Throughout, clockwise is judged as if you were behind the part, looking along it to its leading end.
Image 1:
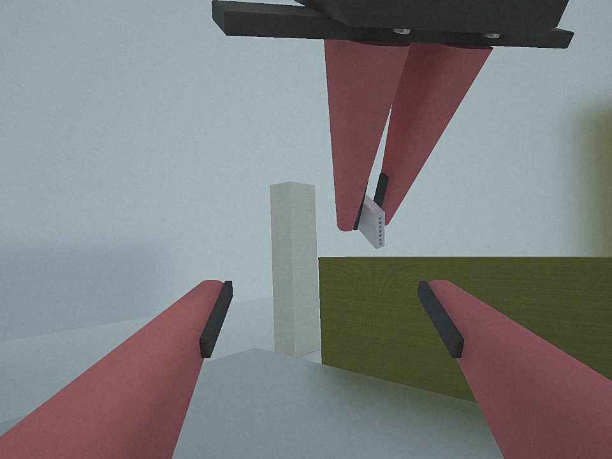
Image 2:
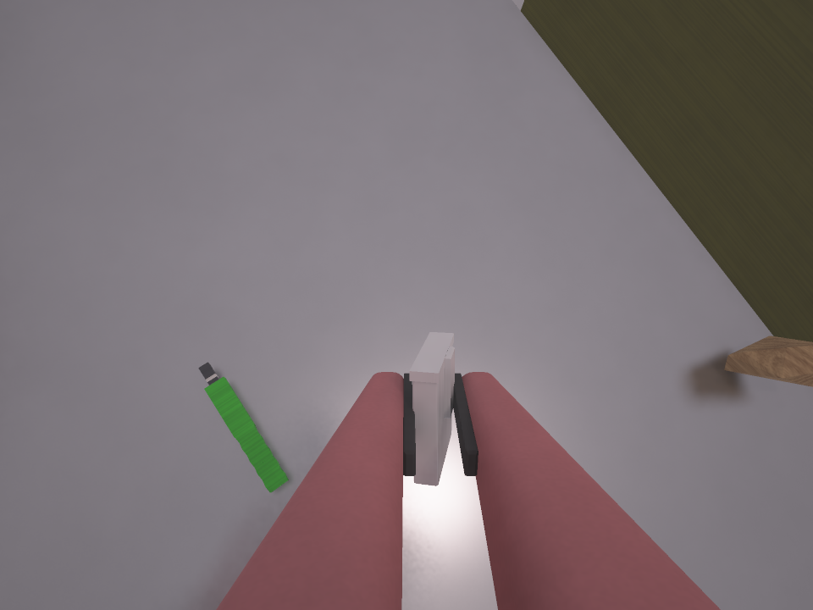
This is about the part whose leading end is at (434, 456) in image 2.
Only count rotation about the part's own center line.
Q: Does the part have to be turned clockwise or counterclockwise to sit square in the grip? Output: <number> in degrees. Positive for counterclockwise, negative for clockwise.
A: 13
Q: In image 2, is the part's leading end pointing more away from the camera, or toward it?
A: Away
